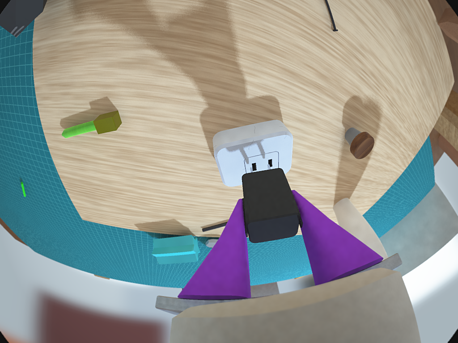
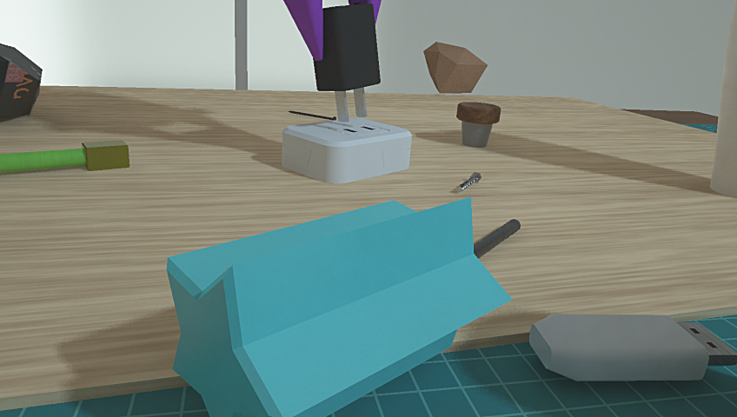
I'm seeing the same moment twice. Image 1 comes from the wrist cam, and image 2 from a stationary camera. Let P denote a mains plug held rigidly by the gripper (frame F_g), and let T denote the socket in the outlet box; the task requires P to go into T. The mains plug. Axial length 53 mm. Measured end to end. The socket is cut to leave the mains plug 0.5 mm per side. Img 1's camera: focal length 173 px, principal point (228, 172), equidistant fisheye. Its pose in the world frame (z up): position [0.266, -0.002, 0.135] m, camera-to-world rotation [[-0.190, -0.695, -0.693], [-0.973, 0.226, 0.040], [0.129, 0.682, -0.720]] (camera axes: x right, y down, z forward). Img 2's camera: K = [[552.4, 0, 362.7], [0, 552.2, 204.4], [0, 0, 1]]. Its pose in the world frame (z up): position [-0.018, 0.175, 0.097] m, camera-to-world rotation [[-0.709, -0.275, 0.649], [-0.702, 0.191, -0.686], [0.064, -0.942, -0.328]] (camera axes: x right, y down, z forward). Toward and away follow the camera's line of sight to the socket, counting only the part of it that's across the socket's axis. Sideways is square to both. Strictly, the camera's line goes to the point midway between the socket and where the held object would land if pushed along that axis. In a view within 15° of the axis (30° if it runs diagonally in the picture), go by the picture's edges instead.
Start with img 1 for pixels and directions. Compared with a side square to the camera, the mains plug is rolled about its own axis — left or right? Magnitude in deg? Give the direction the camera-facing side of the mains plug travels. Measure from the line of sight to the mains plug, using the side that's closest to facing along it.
Right, 6°

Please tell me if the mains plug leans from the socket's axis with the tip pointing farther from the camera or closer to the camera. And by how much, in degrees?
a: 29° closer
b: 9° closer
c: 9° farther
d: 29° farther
c

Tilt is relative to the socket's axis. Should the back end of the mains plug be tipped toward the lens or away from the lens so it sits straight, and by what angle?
Away from the lens, 9°

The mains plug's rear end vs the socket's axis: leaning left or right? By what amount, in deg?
Left, 4°

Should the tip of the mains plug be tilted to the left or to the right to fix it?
The tip should be tilted to the left.

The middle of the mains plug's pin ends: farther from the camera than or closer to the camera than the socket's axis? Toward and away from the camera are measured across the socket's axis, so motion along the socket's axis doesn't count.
Closer

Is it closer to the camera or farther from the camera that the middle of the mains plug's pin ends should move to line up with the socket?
Farther
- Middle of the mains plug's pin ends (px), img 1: (259, 169)
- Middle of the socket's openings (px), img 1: (262, 165)
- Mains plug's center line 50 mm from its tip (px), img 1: (273, 225)
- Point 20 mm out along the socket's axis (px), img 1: (270, 184)
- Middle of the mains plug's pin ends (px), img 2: (352, 119)
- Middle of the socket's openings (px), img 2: (358, 129)
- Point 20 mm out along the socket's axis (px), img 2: (361, 89)
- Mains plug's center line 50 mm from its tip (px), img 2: (340, 14)
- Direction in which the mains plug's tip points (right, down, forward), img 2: [0.11, 0.95, 0.30]
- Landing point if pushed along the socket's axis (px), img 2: (352, 129)
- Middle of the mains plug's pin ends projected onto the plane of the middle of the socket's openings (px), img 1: (258, 164)

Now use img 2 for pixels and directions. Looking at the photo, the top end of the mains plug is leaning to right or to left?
left

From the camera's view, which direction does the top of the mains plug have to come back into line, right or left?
Right
